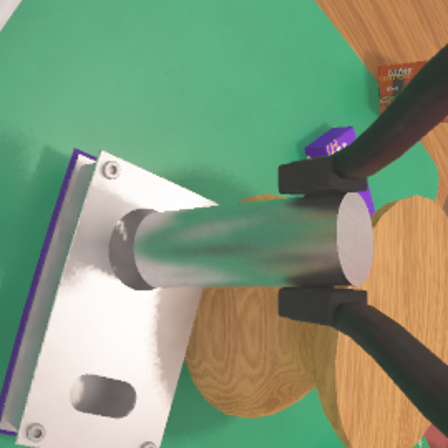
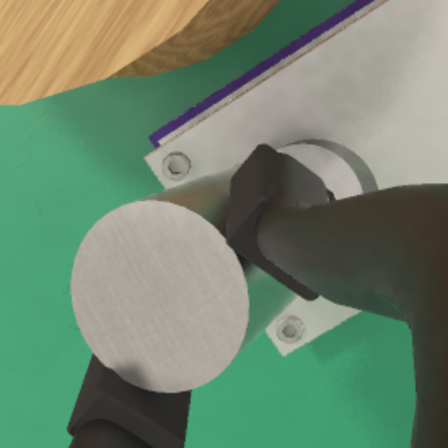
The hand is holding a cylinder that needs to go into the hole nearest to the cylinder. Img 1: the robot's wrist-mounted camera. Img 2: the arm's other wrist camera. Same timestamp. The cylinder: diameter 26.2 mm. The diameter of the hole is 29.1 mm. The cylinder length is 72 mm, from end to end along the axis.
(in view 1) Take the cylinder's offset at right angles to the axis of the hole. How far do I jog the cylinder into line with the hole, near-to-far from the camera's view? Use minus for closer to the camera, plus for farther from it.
-2.4 mm
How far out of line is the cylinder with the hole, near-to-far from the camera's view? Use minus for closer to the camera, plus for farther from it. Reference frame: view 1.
+2.4 mm
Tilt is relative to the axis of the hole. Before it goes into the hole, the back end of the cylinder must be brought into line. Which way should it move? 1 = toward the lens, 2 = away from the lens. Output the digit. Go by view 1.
1
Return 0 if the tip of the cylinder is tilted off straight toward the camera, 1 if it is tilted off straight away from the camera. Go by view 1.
0
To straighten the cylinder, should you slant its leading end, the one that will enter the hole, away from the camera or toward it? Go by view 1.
away
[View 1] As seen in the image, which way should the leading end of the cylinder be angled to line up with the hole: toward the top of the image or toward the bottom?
top
